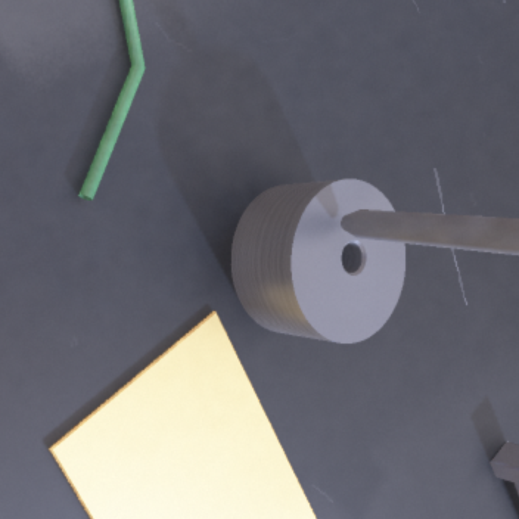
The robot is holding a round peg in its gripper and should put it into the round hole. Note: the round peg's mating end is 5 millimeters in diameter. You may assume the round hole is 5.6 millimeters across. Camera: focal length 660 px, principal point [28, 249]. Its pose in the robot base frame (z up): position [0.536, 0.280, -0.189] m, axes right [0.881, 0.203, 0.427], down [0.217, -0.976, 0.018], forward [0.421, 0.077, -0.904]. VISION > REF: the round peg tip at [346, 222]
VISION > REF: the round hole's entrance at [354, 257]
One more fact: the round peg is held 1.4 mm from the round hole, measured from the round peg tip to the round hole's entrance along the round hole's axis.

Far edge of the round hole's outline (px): [364, 257]
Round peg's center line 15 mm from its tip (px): [424, 229]
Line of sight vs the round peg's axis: 47.5°
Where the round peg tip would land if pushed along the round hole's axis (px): [339, 222]

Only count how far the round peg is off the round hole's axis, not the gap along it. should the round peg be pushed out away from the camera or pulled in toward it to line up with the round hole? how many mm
pushed out away from the camera, 3.9 mm

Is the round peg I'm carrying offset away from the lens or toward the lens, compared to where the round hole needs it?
It's offset toward the lens.

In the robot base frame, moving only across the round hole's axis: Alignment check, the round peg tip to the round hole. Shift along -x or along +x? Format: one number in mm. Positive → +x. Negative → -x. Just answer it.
5.1

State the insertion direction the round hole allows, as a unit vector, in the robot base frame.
[0.00, 0.00, -1.00]

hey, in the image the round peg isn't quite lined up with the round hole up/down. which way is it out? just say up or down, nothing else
up

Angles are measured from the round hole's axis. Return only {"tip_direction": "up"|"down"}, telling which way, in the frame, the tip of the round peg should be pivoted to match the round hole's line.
{"tip_direction": "down"}

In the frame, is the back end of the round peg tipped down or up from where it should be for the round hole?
down

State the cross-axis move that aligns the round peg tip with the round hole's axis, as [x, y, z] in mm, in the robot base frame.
[5.1, -5.3, 0.0]

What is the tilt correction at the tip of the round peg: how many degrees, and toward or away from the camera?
3.6° toward the camera

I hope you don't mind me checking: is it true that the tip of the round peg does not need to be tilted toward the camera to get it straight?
No

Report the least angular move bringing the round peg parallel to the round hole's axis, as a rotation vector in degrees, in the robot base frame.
[-6, 2, 0]
